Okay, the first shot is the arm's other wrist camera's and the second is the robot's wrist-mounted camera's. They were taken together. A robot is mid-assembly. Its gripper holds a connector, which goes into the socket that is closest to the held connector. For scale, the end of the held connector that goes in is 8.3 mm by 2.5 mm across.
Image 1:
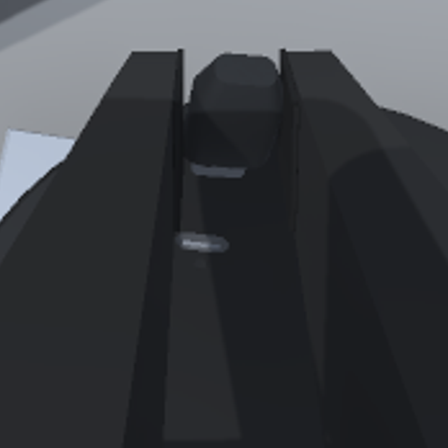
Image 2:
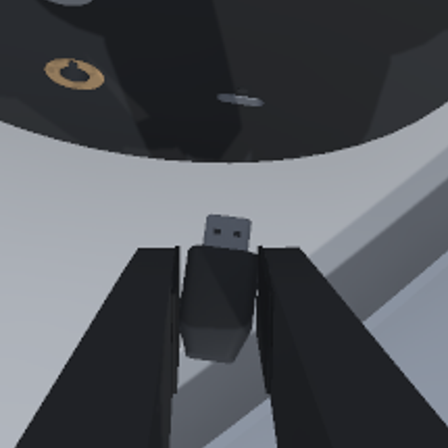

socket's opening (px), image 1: (202, 242)
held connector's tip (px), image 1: (217, 170)
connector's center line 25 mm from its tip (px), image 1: (244, 74)
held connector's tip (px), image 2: (229, 218)
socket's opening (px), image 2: (240, 100)
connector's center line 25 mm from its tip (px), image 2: (210, 351)
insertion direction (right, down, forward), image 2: [0.14, -0.90, 0.42]
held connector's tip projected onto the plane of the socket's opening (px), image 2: (245, 100)
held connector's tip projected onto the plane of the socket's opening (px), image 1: (196, 242)
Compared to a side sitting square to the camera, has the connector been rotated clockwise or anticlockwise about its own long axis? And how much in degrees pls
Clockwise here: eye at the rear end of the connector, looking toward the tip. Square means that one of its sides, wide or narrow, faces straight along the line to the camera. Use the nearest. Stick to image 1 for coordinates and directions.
anticlockwise, 14 deg
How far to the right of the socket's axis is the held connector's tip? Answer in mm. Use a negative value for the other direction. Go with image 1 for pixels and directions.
-0.9
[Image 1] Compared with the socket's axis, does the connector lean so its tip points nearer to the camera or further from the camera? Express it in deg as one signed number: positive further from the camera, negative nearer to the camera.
0
